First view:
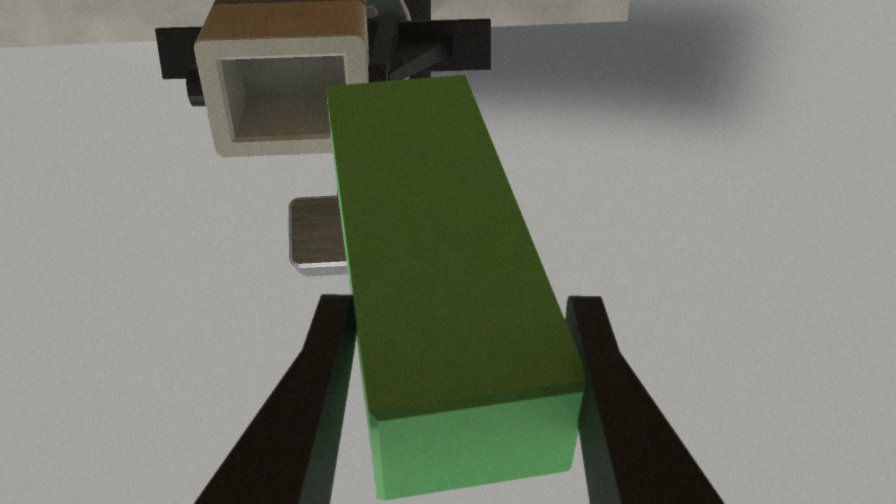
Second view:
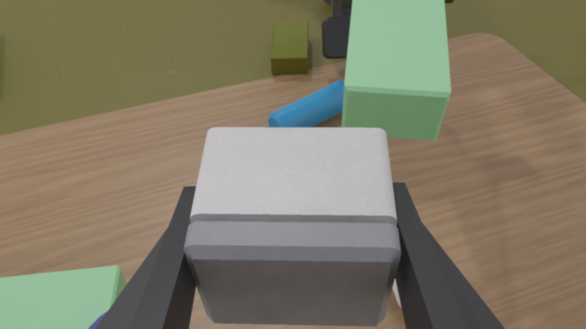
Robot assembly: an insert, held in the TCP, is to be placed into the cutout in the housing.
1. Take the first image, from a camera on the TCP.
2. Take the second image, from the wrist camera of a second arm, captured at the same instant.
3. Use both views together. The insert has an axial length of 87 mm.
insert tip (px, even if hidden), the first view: (397, 120)
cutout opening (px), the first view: (287, 99)
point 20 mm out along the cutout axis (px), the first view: (280, 136)
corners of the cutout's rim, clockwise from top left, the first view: (219, 61), (343, 57), (350, 134), (234, 139)
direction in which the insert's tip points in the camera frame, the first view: [-0.18, -0.65, 0.73]
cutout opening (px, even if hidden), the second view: (297, 172)
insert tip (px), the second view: (392, 116)
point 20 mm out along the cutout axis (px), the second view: (299, 118)
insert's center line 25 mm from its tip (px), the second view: (393, 59)
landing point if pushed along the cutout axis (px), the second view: (402, 190)
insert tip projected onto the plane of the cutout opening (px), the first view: (393, 69)
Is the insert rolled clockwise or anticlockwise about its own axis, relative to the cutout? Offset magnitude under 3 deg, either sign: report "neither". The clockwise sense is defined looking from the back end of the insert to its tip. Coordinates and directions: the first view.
neither
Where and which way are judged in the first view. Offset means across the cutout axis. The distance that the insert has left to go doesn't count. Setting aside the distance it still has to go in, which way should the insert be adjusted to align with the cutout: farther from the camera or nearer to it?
Farther
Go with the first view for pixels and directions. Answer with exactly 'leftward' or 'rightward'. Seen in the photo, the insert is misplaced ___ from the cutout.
rightward
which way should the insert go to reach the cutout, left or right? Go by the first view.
left
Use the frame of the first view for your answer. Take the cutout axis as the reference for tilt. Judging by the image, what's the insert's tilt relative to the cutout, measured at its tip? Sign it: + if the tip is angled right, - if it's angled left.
-6°
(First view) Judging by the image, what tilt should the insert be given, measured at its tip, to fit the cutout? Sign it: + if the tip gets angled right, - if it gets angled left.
6°
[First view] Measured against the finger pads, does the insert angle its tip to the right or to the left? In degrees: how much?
11 deg left
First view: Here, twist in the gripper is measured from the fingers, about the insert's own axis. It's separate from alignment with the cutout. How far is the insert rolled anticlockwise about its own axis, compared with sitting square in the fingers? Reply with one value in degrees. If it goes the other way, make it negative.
-1
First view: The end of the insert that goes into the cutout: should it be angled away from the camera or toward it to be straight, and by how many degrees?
Away from the camera, 4°
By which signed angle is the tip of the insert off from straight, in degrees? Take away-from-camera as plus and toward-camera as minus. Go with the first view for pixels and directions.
-4°
